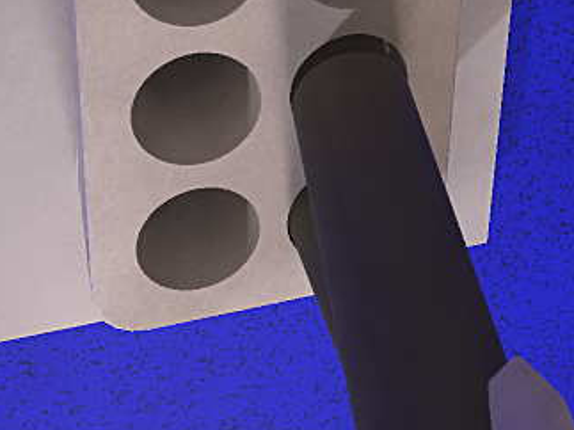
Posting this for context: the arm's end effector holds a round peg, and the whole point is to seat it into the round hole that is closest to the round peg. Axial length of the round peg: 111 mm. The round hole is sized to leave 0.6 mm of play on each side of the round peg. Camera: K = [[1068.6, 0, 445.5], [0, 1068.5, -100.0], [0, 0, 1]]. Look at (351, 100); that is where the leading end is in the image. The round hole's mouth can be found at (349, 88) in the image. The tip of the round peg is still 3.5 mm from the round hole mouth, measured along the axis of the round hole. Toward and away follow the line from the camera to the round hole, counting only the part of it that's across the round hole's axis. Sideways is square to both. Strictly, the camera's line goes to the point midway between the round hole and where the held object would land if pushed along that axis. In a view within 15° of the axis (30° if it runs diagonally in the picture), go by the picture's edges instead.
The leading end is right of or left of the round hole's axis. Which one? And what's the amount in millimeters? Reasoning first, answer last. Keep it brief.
Leading end at (351, 100), round hole at (349, 88)
Gap along the axis ≈ 3.5 mm
Pushed straight in, it lands at (346, 92)
Its miss has a component of 4.7 px left
Scale that way ≈ 4.77 px/mm
Offset = 4.7 / 4.77 = 1.0 mm
So: Left, 1.0 mm
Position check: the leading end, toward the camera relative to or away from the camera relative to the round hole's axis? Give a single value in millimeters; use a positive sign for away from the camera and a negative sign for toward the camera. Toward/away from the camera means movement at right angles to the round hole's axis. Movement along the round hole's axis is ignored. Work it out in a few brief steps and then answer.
Leading end at (351, 100), round hole at (349, 88)
Gap along the axis ≈ 3.5 mm
Pushed straight in, it lands at (346, 92)
Its miss has a component of 1.4 px away from the camera
Scale that way ≈ 3.86 px/mm
Offset = 1.4 / 3.86 = 0.4 mm
So: 0.4
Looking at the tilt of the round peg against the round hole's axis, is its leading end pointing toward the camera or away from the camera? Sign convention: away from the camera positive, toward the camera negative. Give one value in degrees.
-3
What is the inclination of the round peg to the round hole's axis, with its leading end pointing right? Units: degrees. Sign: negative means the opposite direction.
9
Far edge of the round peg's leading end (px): (373, 139)
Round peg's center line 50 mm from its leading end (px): (402, 284)
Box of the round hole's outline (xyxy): [290, 33, 407, 141]
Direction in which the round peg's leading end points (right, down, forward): [-0.25, -0.46, 0.85]
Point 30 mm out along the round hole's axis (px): (395, 169)
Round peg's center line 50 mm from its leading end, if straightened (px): (436, 253)
